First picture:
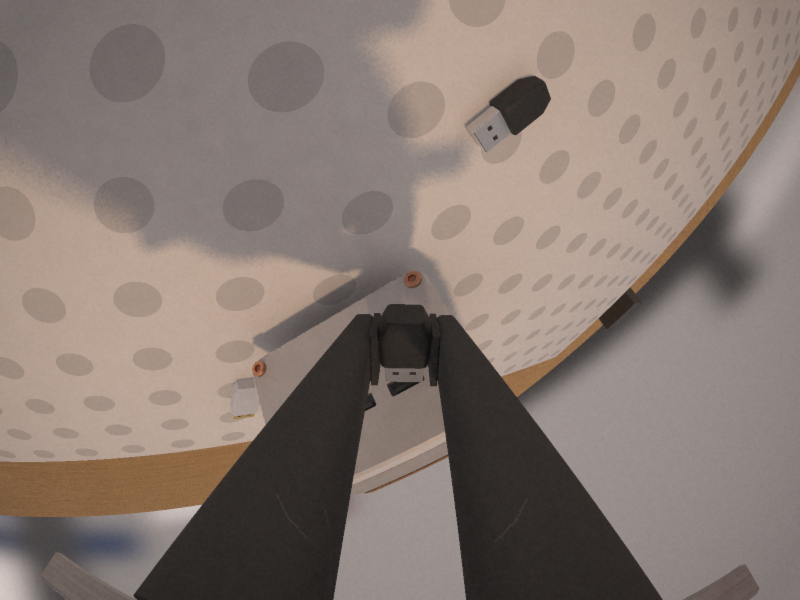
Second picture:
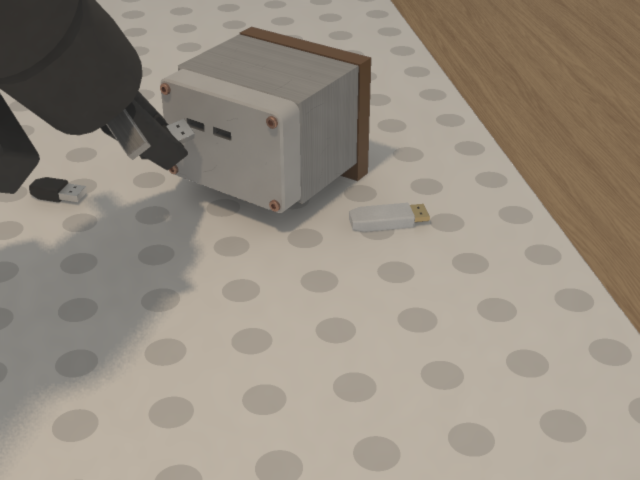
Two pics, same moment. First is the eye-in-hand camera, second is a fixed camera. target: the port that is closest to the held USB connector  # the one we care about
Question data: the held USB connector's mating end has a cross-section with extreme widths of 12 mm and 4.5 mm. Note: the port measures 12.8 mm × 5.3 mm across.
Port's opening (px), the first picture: x=405, y=382
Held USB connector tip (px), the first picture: x=404, y=376
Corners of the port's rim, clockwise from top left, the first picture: x=386, y=384, x=418, y=366, x=425, y=379, x=392, y=397
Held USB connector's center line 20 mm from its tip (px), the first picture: x=404, y=340
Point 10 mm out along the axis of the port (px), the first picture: x=396, y=375
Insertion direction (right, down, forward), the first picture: [0.29, 0.43, 0.86]
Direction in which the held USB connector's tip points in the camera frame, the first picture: [0.00, 0.68, 0.74]
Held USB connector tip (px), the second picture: x=189, y=128
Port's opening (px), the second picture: x=195, y=124
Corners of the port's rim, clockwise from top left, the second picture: x=186, y=117, x=204, y=123, x=204, y=132, x=187, y=126
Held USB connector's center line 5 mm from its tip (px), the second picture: x=181, y=131
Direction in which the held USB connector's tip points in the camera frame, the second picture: [0.82, -0.42, 0.38]
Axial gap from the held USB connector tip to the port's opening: 4.0 mm
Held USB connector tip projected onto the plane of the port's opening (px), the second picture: x=194, y=125
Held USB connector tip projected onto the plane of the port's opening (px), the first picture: x=407, y=378
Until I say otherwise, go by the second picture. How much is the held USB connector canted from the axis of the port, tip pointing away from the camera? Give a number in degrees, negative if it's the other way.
-22
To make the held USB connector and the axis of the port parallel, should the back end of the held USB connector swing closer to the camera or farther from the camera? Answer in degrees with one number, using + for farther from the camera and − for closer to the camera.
-22
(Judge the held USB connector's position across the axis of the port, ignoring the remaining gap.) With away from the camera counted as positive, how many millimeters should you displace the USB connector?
-1.2 mm
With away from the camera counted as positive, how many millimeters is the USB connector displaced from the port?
1.2 mm
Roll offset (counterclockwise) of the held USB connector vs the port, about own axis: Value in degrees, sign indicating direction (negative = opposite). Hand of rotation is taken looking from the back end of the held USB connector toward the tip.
-24
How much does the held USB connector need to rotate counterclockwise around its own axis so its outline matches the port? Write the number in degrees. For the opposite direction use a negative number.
24
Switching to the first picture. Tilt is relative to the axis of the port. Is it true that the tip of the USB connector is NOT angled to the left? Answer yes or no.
no
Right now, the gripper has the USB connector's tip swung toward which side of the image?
Left
